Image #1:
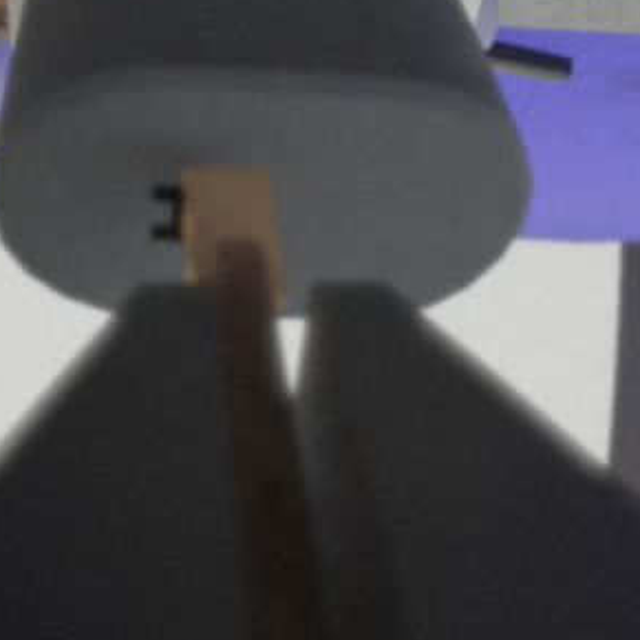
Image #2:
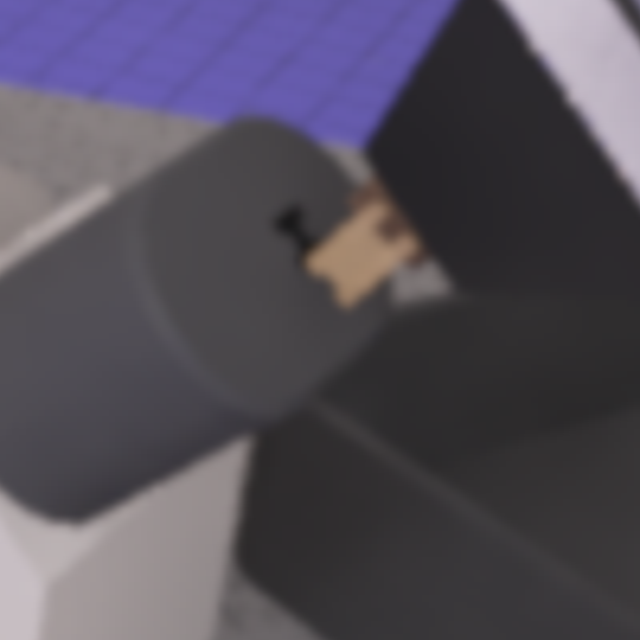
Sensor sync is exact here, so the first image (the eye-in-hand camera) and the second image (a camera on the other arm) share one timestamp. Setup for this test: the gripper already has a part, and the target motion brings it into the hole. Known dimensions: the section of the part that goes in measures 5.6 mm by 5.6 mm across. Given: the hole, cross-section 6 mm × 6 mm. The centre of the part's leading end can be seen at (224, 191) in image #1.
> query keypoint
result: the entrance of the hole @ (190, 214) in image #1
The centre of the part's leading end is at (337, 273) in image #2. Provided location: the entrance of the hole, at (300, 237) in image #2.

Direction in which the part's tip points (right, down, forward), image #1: [-0.07, -0.88, 0.46]
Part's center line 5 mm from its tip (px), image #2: (371, 244)
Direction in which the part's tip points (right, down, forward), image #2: [-0.51, 0.53, 0.67]
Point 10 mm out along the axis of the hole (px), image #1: (193, 317)
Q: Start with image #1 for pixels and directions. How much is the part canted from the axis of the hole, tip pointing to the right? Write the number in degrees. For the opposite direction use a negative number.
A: -1.9
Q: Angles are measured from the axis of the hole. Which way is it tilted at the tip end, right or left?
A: left
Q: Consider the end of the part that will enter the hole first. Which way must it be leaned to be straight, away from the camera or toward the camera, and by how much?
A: Away from the camera, 9.1°
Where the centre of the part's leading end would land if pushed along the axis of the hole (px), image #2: (318, 284)
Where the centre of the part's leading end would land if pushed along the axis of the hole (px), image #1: (222, 168)
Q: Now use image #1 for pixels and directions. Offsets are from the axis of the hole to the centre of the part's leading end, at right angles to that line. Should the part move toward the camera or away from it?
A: away
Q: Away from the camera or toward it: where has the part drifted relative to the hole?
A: Toward it
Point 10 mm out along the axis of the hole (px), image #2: (379, 189)
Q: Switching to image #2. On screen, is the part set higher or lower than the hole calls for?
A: lower
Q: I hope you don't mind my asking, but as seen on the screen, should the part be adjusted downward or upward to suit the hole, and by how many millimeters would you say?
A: Upward, 5 mm
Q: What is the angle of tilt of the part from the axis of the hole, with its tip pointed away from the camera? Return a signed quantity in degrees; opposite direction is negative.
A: 3.5
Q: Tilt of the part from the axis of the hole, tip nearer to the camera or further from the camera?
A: Further
